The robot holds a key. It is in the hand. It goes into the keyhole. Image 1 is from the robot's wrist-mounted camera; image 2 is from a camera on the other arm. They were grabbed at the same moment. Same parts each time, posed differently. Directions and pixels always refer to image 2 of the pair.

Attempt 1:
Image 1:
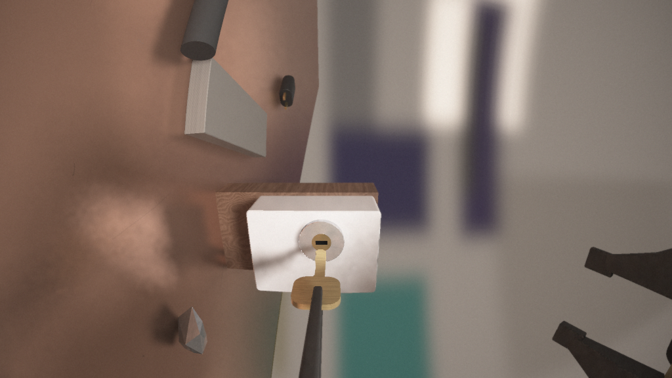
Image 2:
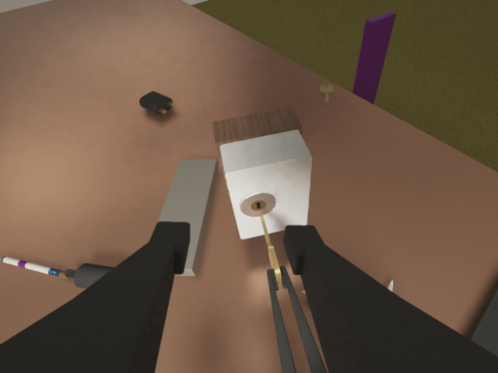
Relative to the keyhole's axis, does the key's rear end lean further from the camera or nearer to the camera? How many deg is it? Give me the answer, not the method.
0.0°
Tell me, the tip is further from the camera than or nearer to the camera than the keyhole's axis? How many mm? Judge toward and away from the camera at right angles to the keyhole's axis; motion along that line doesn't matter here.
0 mm
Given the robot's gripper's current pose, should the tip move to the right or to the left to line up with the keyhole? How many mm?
0 mm

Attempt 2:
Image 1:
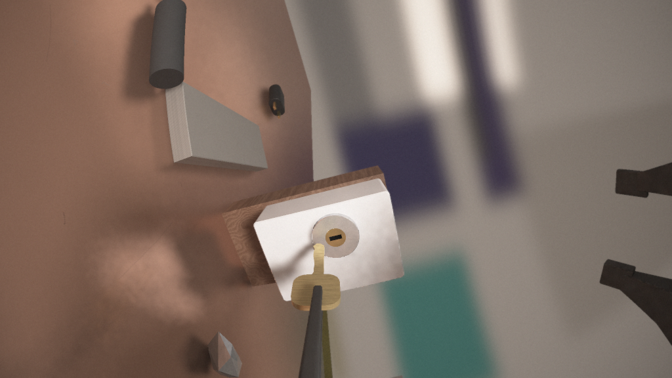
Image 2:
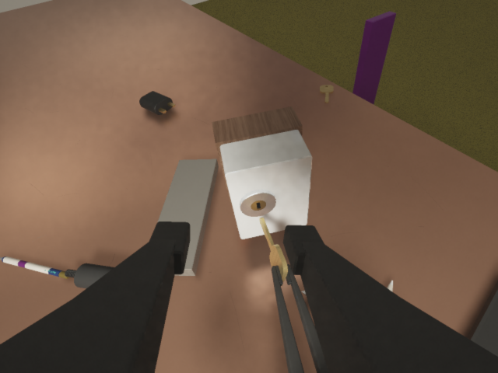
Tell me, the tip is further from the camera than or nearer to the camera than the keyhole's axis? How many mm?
Further, 11 mm

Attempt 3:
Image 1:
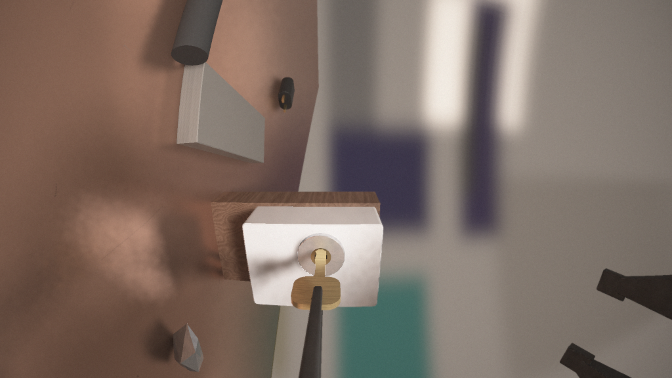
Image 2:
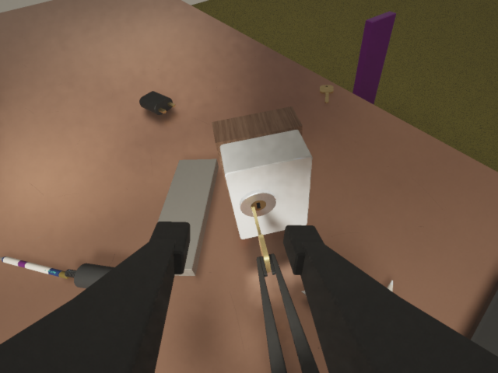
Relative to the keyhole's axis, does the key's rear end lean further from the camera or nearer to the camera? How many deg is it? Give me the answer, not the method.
0.0°
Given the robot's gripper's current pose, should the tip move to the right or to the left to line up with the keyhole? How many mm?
Right, 5 mm
